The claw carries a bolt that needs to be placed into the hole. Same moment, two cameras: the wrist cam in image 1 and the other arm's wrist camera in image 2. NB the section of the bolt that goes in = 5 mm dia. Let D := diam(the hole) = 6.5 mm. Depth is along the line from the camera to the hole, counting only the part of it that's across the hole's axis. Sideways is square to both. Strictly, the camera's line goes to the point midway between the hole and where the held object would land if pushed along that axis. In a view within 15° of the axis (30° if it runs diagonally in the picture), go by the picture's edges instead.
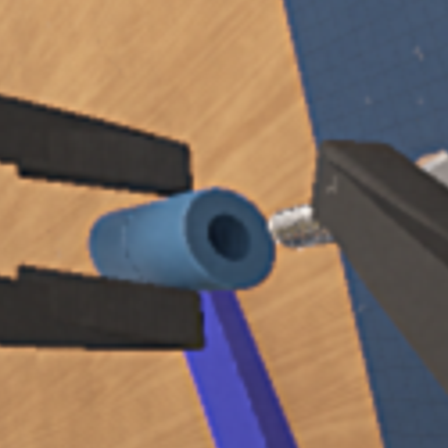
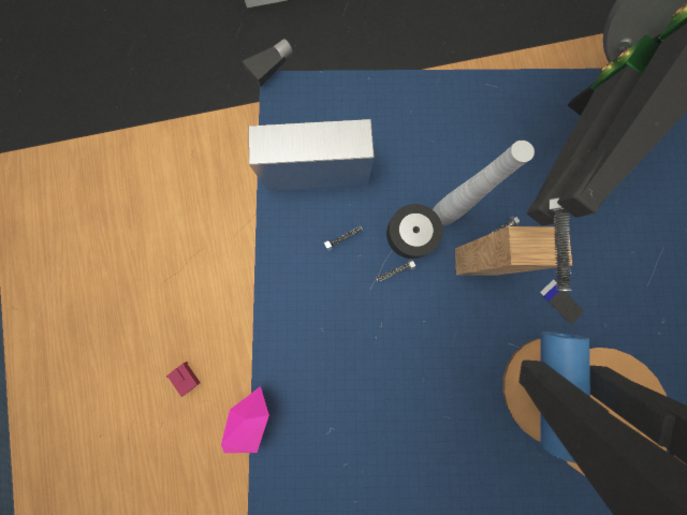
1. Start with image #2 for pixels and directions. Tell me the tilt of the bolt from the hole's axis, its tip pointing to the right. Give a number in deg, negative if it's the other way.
1
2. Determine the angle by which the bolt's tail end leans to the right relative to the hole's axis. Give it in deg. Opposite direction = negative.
-1
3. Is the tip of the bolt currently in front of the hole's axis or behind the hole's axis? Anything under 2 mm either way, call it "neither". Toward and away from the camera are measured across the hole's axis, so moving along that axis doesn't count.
neither
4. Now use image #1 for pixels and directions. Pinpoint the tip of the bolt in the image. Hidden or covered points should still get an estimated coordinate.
(286, 229)
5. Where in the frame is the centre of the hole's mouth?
(229, 237)
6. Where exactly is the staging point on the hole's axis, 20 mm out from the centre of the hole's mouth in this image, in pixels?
(302, 227)
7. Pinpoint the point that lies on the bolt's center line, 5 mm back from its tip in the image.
(307, 225)
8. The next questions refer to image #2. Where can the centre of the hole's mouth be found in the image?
(563, 335)
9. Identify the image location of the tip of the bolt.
(563, 290)
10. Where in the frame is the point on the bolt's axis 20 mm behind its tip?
(561, 237)
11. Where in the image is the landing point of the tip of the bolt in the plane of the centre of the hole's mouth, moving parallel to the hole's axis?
(563, 335)
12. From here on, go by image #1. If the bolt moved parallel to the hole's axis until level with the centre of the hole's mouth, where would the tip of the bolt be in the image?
(229, 237)
